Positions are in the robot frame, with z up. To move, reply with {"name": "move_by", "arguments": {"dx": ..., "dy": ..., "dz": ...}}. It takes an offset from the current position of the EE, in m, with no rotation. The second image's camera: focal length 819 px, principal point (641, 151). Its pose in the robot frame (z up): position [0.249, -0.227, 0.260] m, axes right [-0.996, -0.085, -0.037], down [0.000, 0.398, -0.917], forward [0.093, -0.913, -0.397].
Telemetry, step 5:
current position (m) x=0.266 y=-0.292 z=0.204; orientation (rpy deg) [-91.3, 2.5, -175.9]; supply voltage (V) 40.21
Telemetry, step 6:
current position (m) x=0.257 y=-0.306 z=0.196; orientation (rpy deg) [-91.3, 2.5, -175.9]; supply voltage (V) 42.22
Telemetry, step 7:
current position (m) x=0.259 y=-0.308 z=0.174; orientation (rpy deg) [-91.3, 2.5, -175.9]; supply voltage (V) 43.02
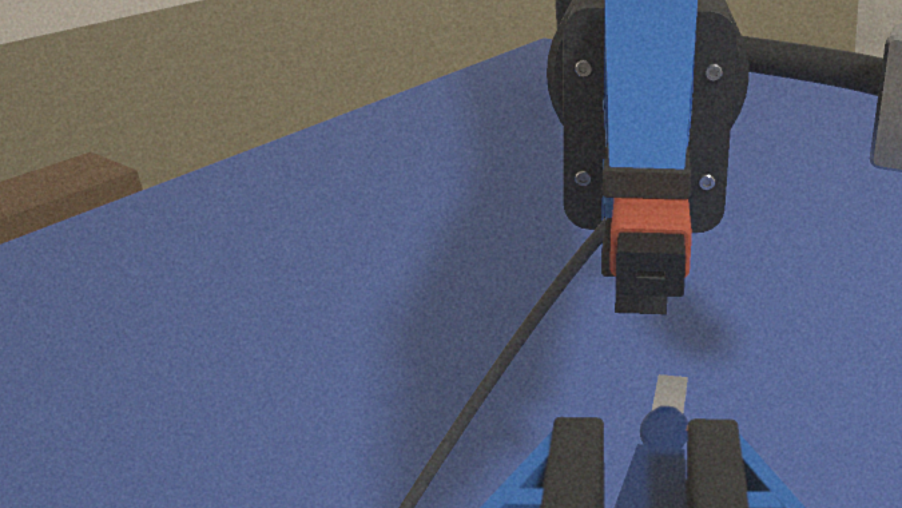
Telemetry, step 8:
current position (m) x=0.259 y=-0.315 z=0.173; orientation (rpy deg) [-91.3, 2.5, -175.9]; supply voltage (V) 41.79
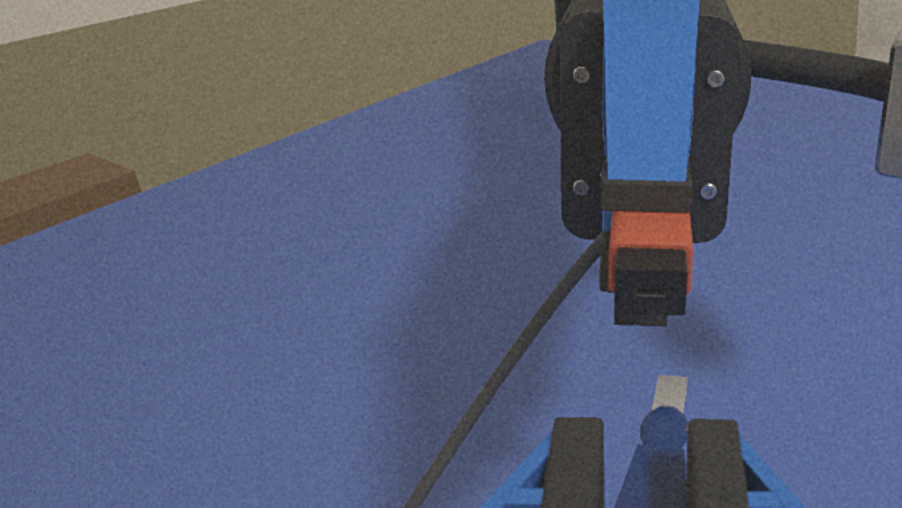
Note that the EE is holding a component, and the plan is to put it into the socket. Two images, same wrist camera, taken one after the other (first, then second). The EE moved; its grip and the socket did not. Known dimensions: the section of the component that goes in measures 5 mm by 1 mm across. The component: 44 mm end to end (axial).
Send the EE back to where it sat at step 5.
{"name": "move_by", "arguments": {"dx": 0.007, "dy": 0.023, "dz": 0.031}}
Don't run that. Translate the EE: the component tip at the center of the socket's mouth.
{"name": "move_by", "arguments": {"dx": 0.005, "dy": -0.017, "dz": 0.006}}
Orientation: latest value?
[-91.3, 2.5, -175.9]
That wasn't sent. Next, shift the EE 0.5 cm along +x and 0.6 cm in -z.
{"name": "move_by", "arguments": {"dx": 0.005, "dy": 0.000, "dz": -0.006}}
